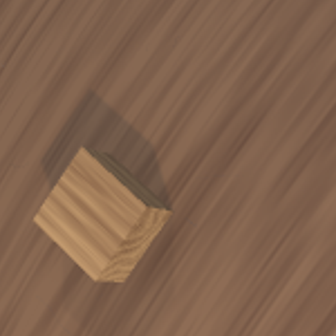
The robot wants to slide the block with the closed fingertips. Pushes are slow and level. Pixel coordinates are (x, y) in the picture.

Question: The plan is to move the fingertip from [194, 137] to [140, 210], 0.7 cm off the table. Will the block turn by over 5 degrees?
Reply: Yes.
